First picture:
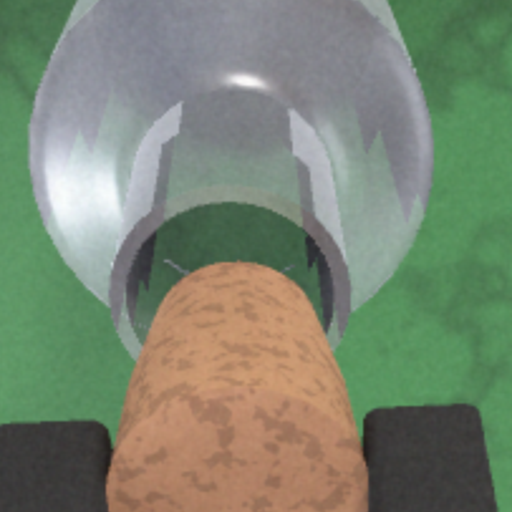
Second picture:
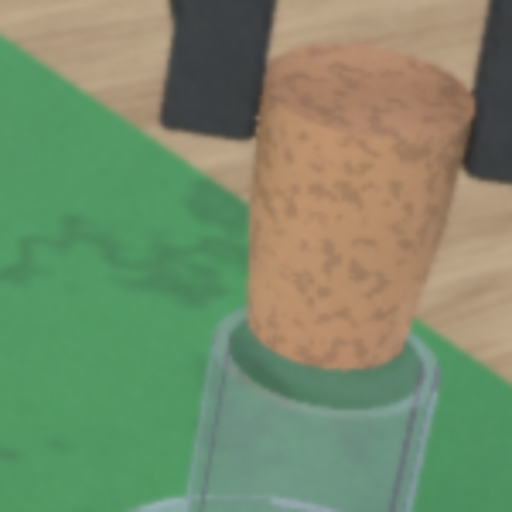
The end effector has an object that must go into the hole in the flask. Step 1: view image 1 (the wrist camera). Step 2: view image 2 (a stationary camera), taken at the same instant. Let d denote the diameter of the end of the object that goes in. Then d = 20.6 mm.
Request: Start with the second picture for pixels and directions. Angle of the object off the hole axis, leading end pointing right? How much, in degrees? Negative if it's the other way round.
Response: 1

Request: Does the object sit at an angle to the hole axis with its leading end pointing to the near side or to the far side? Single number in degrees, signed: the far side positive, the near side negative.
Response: 1

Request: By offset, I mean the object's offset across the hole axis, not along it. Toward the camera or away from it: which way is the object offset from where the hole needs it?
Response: Away

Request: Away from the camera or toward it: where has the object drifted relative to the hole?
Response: Away from it
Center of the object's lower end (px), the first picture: [236, 338]
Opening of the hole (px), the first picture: [230, 301]
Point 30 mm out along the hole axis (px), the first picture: [227, 474]
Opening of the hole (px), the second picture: [326, 356]
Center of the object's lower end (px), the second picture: [326, 327]
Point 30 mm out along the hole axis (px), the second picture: [376, 99]
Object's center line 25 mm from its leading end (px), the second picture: [364, 116]
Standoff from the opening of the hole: 2 mm
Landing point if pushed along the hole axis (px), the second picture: [323, 340]
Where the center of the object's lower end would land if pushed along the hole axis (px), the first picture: [236, 330]

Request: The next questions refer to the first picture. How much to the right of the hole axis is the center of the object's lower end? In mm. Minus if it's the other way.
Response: 1

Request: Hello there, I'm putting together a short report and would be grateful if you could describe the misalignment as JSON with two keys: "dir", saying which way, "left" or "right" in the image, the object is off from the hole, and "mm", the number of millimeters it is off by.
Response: {"dir": "right", "mm": 1}
